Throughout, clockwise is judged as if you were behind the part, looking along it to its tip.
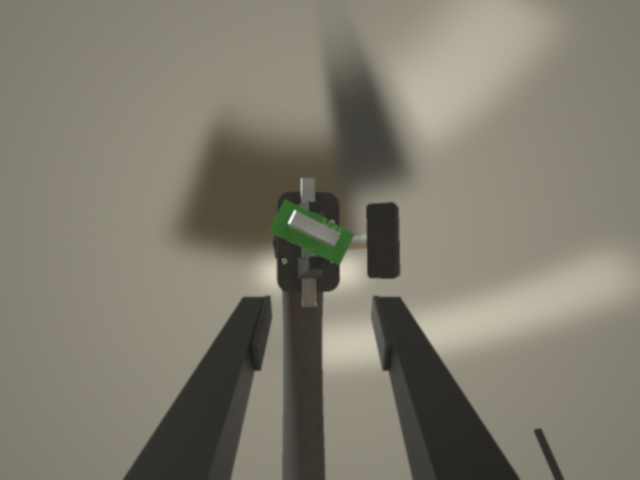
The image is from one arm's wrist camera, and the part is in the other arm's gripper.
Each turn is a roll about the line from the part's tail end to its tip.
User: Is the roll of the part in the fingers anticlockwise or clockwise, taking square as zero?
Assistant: Anticlockwise
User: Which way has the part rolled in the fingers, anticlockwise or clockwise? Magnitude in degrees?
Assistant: Anticlockwise, 26.8°
